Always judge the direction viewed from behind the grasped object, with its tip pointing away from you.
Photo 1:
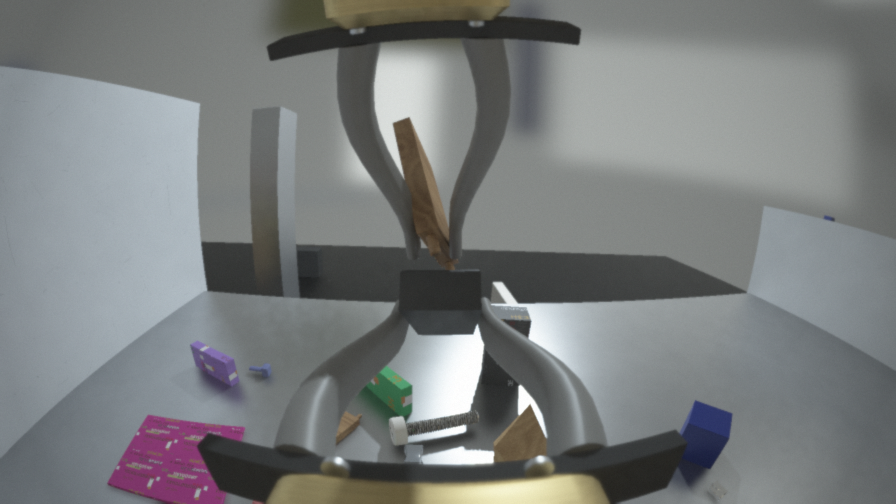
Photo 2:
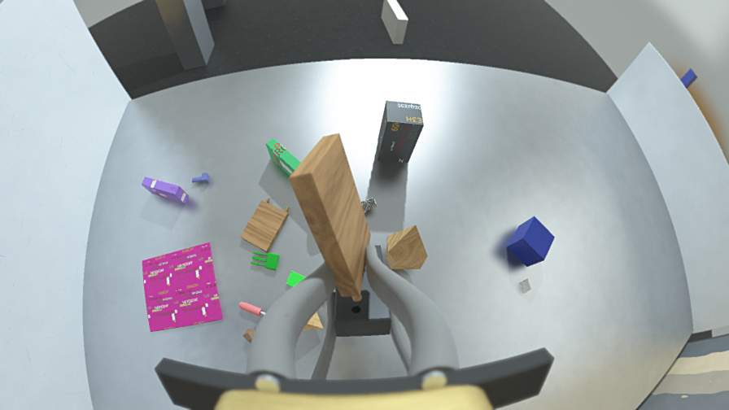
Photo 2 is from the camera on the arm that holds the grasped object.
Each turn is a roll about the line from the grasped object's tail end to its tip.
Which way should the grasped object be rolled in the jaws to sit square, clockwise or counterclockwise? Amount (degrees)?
counterclockwise, 10°

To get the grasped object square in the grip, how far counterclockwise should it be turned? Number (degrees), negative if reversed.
10
